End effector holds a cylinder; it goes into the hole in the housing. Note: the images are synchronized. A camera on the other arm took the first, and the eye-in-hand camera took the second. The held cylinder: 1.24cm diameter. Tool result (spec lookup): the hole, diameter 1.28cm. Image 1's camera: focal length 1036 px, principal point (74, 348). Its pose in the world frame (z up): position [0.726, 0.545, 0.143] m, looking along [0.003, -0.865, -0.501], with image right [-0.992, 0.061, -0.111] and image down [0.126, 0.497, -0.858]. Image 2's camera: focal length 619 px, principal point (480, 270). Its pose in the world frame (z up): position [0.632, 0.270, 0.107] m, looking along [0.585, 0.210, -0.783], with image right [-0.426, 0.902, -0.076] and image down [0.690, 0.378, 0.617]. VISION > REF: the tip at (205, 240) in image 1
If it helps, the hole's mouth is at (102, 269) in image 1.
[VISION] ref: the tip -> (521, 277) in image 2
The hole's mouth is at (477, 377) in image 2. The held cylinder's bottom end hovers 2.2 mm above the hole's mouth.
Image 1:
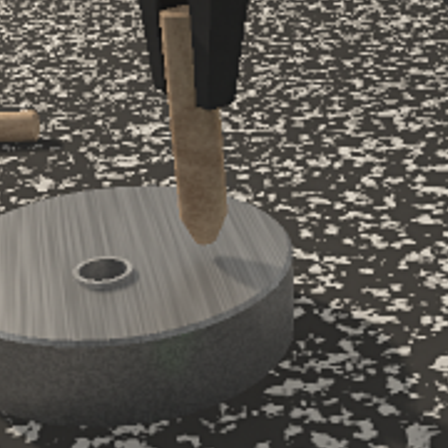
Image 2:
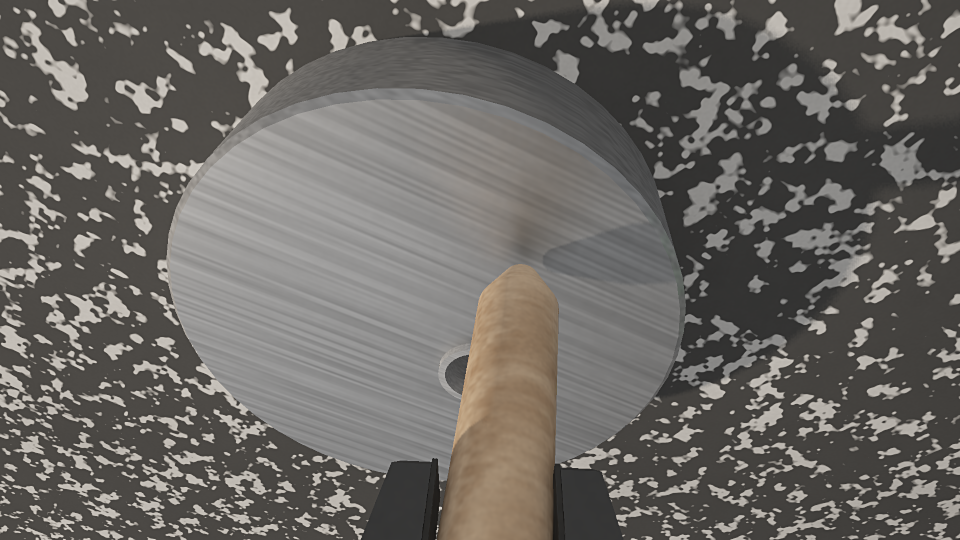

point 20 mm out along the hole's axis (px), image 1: (94, 197)
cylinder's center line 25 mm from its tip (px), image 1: (197, 148)
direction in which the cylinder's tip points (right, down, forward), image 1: [0.14, 0.87, 0.47]
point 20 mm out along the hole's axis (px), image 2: (468, 466)
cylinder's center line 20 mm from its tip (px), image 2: (512, 368)
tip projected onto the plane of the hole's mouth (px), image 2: (521, 269)
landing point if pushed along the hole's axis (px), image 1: (206, 248)

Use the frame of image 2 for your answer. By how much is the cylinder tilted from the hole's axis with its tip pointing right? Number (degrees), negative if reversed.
2

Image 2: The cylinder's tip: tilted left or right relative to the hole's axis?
right

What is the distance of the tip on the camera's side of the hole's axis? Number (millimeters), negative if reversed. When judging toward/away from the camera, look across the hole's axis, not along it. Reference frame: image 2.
27.5
